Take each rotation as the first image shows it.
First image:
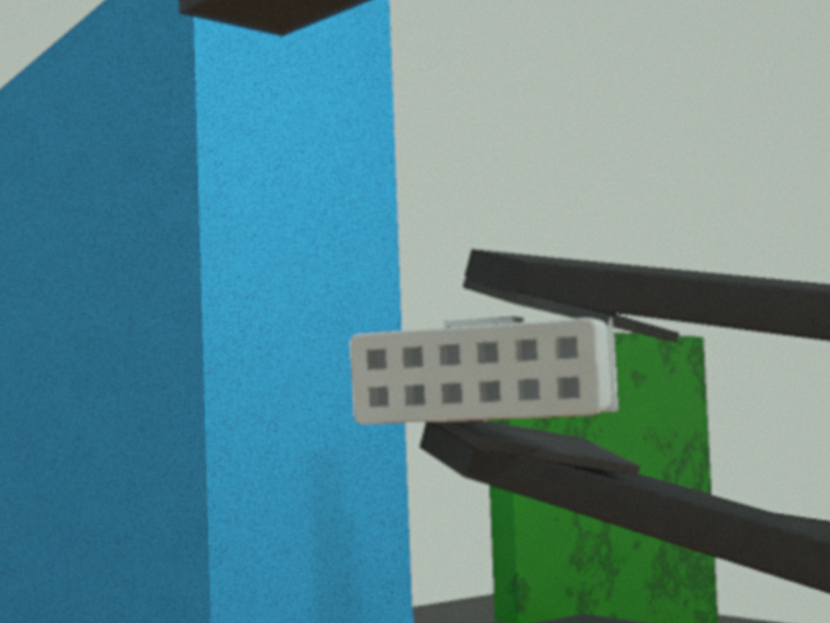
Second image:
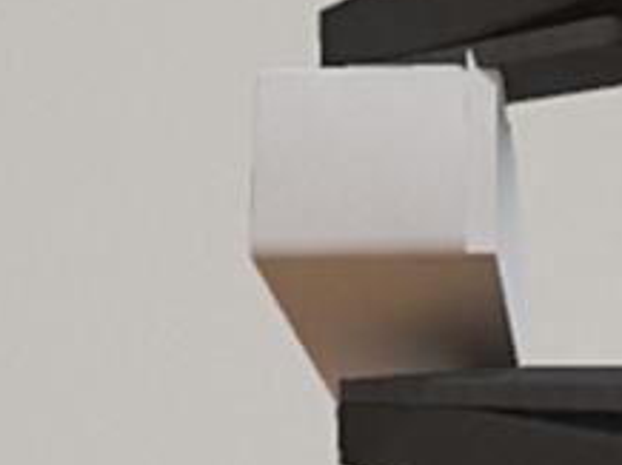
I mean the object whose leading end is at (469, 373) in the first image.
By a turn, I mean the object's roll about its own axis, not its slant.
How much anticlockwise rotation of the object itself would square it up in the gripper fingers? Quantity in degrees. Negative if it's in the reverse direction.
-19
